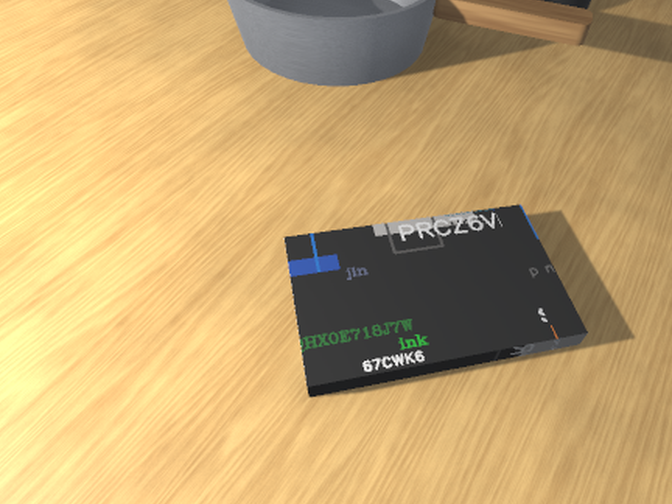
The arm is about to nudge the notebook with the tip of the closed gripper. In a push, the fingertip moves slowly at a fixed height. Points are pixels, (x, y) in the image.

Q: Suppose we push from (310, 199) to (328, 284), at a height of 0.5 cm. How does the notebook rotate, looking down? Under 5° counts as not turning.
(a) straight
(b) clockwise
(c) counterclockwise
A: c
